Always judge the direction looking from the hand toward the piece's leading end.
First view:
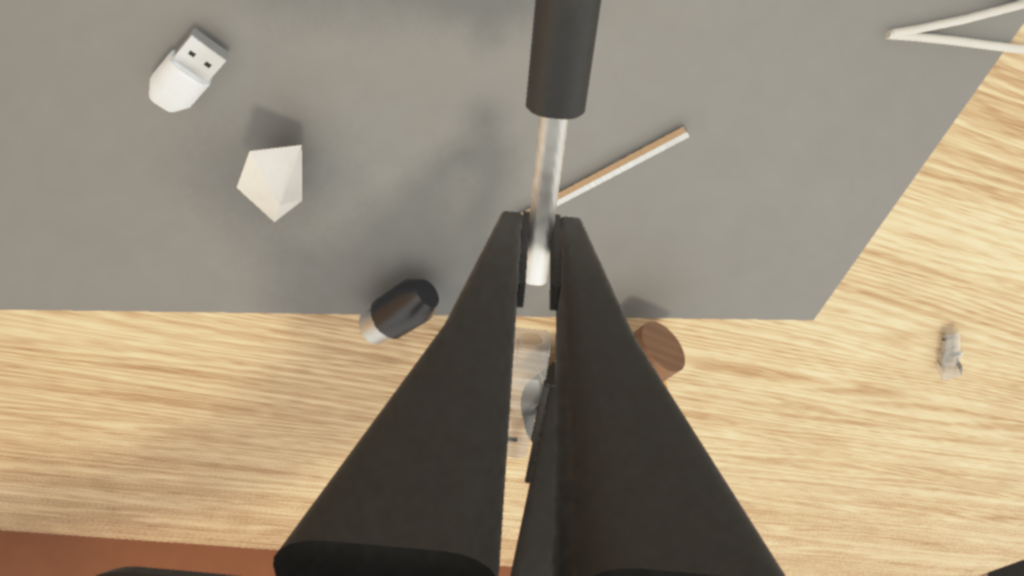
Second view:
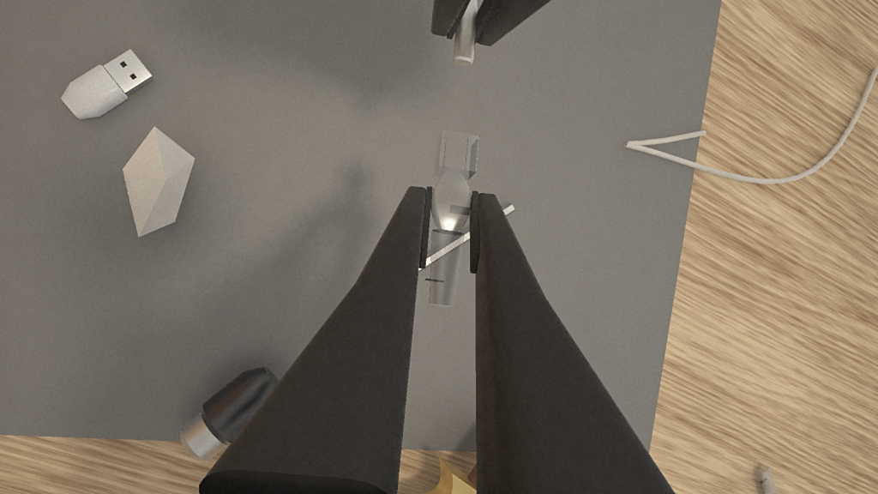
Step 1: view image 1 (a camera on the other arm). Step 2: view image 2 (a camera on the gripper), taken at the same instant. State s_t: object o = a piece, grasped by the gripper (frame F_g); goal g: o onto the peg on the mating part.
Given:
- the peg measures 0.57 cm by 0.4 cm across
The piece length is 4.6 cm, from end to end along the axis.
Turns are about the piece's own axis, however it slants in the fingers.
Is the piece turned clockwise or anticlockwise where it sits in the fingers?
clockwise
